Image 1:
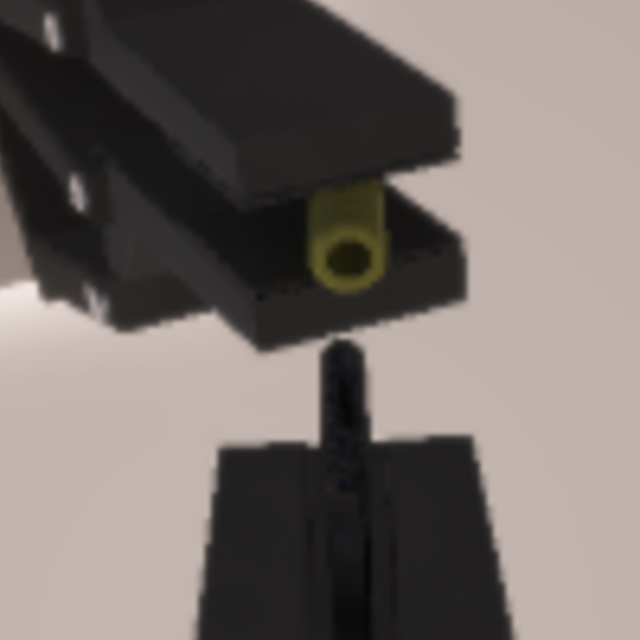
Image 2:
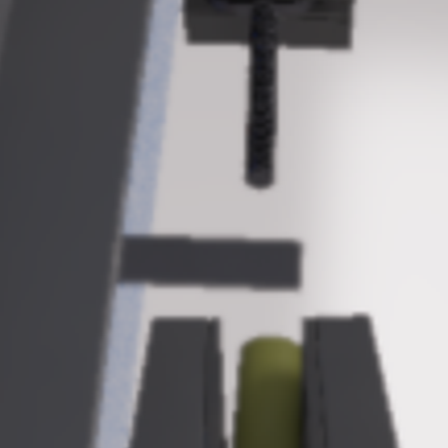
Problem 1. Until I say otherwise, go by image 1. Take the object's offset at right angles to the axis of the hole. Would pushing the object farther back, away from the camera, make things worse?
No
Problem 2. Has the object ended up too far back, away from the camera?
No
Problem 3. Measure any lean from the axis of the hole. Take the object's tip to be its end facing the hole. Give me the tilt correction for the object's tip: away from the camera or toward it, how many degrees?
Toward the camera, 2°
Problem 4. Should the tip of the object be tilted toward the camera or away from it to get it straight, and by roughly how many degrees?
Toward the camera, 2°
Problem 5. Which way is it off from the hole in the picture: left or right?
Left
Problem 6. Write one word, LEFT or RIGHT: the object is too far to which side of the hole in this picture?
LEFT
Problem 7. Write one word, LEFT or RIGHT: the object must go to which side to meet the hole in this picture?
RIGHT
